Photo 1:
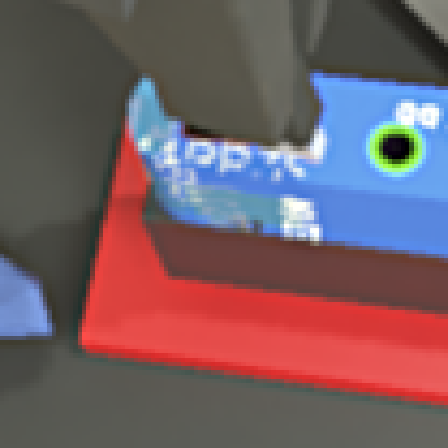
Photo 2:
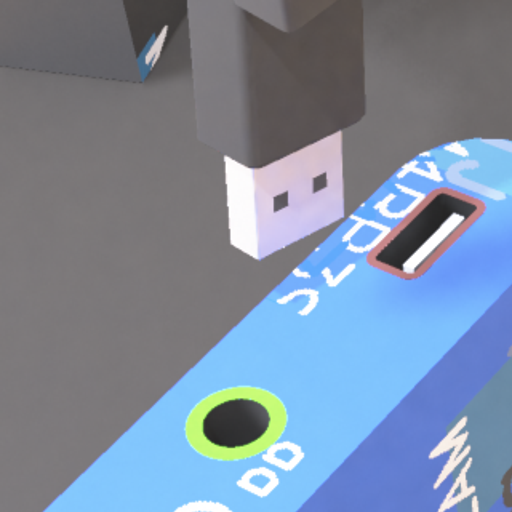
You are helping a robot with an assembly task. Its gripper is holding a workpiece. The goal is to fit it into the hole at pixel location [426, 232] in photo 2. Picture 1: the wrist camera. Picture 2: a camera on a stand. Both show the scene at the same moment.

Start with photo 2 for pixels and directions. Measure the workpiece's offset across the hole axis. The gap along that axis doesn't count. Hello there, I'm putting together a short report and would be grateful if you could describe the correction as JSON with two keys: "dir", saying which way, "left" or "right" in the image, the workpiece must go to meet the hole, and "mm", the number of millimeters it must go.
{"dir": "right", "mm": 14.5}
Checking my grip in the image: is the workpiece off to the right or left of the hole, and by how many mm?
Left, 14.5 mm
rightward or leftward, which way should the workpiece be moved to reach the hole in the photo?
rightward
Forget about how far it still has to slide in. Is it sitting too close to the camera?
Yes
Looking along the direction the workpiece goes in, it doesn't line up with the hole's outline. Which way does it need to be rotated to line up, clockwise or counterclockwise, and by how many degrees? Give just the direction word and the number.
counterclockwise 10
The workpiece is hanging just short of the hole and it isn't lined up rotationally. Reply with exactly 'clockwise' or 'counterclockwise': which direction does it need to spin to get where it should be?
counterclockwise
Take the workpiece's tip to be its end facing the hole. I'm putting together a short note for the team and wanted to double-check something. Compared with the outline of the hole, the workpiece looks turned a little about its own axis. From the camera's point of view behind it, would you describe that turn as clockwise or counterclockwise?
Clockwise
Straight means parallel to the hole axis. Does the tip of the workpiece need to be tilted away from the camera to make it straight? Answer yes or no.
yes
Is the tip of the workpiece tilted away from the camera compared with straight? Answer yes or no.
no
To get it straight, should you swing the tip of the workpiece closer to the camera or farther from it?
farther
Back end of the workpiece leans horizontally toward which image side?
Right
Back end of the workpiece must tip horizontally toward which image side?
Left
